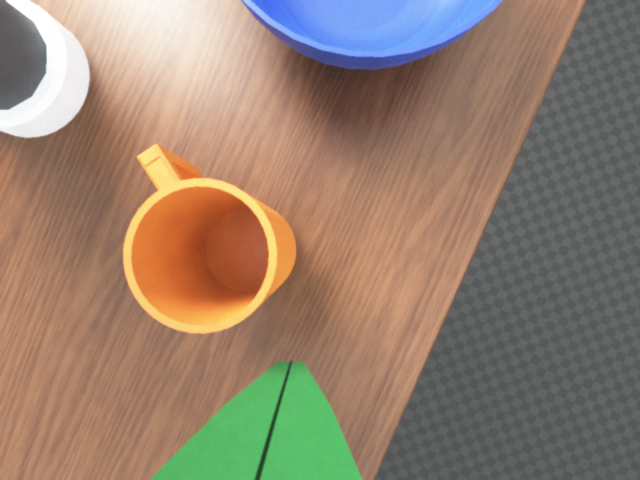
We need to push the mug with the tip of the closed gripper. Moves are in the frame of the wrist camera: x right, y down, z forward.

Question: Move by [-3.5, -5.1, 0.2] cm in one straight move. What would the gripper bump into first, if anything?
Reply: The mug

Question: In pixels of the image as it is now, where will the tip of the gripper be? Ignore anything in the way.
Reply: [226, 275]
